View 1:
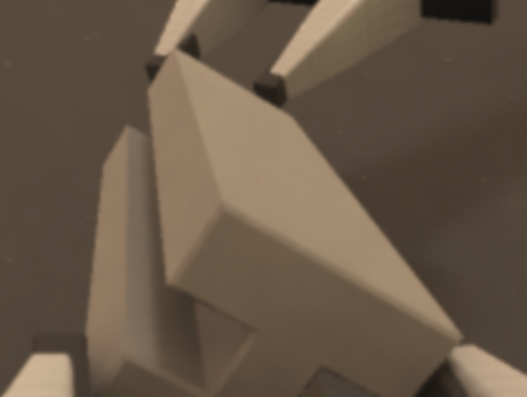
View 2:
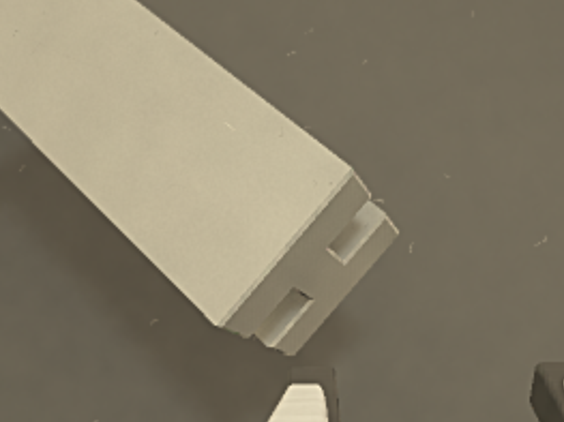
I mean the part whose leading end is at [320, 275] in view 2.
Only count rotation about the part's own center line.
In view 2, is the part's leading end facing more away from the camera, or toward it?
toward
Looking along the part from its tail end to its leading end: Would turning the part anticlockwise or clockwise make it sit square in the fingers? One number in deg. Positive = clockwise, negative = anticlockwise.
-30
